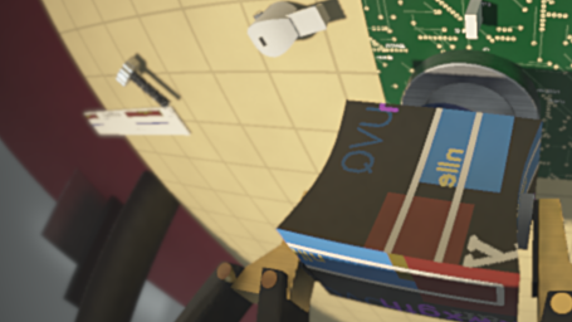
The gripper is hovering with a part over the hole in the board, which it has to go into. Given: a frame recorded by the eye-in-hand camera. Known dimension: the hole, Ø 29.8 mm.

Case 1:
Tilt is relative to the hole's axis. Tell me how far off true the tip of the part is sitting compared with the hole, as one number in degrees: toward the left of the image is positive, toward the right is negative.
-3°

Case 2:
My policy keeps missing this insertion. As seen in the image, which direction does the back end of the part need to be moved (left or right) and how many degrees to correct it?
Right, 3 degrees

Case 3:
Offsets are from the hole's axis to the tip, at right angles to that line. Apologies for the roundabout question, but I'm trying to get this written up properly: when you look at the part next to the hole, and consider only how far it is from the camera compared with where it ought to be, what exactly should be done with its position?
Move it farther from the camera
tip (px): (450, 138)
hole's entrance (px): (468, 120)
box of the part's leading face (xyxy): [405, 102, 496, 169]
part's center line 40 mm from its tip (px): (412, 258)
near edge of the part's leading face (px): (457, 105)

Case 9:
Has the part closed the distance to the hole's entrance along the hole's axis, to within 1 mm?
no
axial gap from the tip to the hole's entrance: 13 mm
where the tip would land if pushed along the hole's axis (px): (458, 108)
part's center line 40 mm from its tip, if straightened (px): (421, 262)
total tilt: 4 deg
